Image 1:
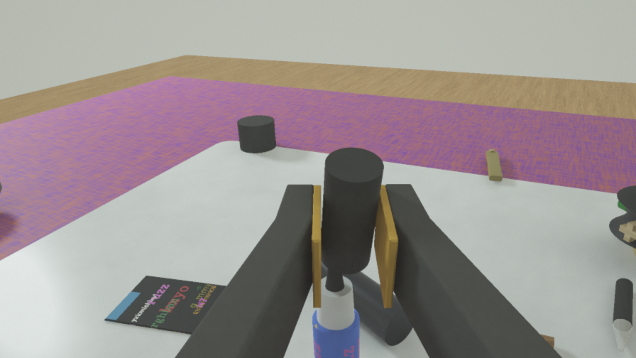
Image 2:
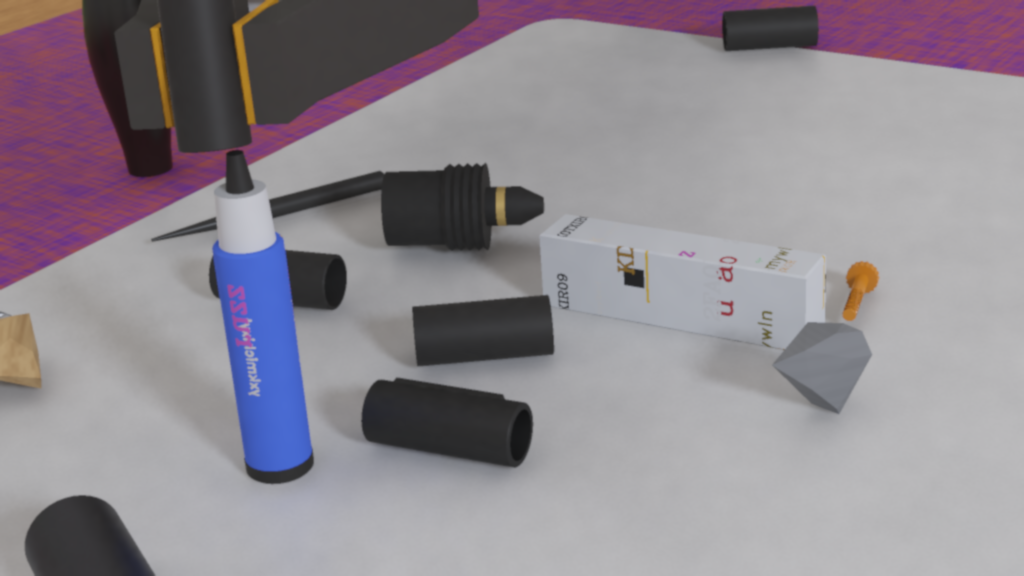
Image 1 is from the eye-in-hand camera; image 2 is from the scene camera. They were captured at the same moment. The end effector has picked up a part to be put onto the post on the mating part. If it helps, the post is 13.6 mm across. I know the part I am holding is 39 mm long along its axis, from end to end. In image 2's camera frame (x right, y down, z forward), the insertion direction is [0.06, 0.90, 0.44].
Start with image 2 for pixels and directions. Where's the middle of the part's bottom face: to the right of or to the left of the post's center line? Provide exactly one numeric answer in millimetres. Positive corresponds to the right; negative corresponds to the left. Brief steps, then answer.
Lower end at (215, 147), post at (234, 152)
Gap along the axis ≈ 2.1 mm
Pushed straight on, it lands at (216, 155)
Its miss has a component of 18.1 px to the left
Scale that way ≈ 4.32 px/mm
Offset = 18.1 / 4.32 = 4.2 mm
So: -4.2

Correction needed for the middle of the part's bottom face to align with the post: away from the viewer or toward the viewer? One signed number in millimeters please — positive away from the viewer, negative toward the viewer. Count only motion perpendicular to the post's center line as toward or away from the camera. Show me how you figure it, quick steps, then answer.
Image 2: lower end at (215, 147), post at (234, 152)
Image 1: lower end at (344, 255), post at (334, 264)
Let g be the gap along the axis, d the offset away from image 2's camera, and s the offset to the right in image 2
s ≈ -4.2 mm
In image 2 it looks 1.8 mm out along the axis: 0.94 g + 0.34 d = 1.8
In image 1 it looks 2.8 mm out along the axis: 0.82 g - 0.54 d - 0.21 s = 2.8
Solving: g = 2.1 mm, d = -0.4 mm
So: 0.4

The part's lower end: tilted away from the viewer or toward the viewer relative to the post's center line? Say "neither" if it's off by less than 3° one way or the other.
Toward
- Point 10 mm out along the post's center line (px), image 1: (333, 239)
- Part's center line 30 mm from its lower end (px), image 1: (351, 187)
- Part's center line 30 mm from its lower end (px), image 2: (197, 17)
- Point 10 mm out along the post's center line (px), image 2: (228, 112)
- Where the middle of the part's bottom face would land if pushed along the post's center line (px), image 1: (345, 260)

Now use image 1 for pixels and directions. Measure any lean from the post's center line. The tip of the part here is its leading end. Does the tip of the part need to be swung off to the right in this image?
Yes.
